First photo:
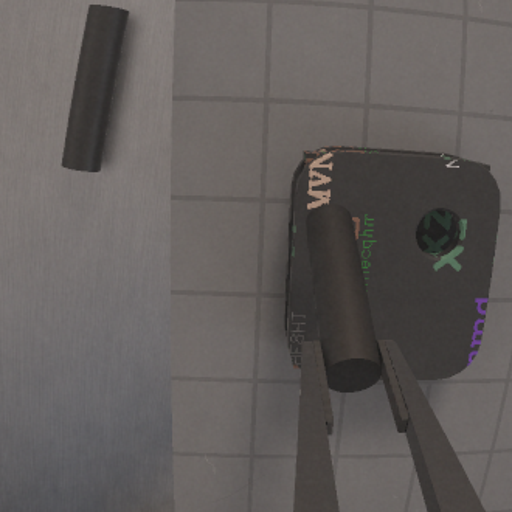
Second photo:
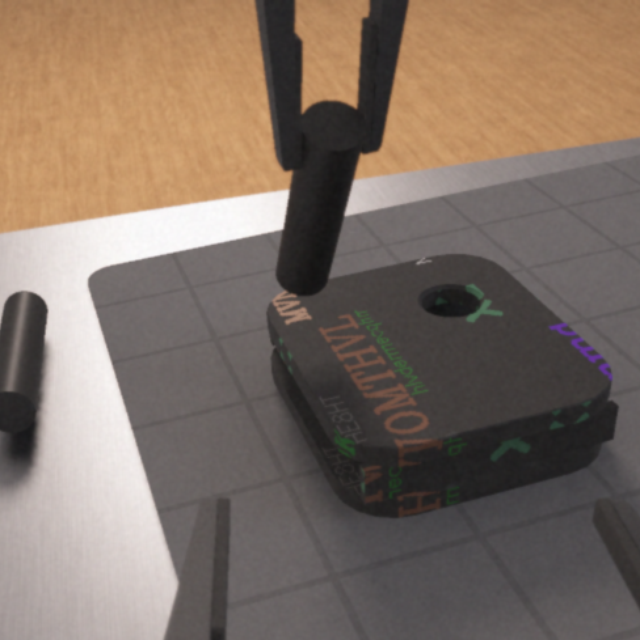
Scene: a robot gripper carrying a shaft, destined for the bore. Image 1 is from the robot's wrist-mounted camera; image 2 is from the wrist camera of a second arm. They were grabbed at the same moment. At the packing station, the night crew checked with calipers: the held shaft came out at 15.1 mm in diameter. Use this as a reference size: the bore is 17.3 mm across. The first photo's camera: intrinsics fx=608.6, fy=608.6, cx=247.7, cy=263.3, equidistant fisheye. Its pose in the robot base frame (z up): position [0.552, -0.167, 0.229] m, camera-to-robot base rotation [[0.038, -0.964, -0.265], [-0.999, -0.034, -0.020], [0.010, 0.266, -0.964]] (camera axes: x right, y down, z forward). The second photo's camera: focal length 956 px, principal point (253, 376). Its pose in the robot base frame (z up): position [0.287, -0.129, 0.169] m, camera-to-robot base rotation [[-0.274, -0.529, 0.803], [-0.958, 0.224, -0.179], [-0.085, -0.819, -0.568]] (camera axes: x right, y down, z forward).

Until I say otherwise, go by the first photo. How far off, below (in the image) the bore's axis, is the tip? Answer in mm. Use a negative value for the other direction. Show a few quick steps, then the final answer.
Tip at (328, 221), bore at (439, 234)
Gap along the axis ≈ 15.9 mm
Pushed straight in, it lands at (322, 212)
Its miss has a component of 20.8 px up in the image
Scale that way ≈ 2.79 px/mm
Offset = 20.8 / 2.79 = 7.5 mm
Final answer: -7.5

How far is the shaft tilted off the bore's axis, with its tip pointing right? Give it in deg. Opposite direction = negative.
0

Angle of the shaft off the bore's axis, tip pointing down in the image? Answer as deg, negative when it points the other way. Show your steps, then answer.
Tip at (328, 221)
50 mm back along its center line: (348, 345)
If it were straight, that would be at (357, 263)
The difference has a component of 90.0 px down in the image
At about 3.75 px/mm, that's 90.0 / 3.75 = 24.0 mm
Its rear end leans asin(24.0 / 50) = 29° that way, so its tip points up in the image
Final answer: -29
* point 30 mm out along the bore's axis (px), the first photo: (468, 255)
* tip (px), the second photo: (302, 274)
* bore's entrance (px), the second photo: (451, 300)
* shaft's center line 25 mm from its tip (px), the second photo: (313, 219)
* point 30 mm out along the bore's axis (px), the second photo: (454, 206)
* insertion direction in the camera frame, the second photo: [0.09, 0.82, 0.57]
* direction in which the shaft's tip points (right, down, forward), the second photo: [-0.07, 0.47, 0.88]
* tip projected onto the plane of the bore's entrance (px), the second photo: (305, 322)
